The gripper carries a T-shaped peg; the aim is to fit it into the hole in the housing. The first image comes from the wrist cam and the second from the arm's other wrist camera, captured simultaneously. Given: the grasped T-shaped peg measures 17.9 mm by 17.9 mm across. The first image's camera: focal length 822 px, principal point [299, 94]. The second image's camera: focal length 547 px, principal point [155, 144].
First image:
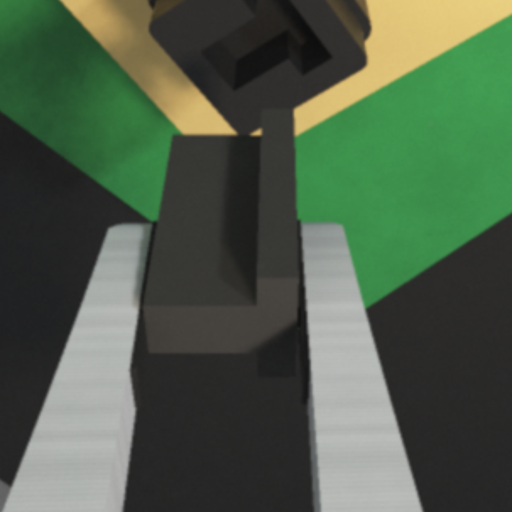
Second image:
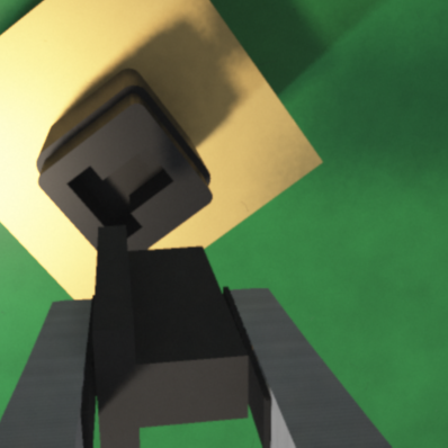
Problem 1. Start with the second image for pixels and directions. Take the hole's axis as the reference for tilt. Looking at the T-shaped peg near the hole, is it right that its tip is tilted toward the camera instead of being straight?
No
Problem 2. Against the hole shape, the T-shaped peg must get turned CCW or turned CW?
CCW
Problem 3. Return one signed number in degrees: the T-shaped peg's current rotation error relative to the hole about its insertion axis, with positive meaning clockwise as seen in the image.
35
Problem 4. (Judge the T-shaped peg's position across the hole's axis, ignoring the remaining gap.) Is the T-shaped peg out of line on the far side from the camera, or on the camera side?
On the far side from the camera, 2 mm.
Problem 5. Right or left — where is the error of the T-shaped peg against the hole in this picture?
Right
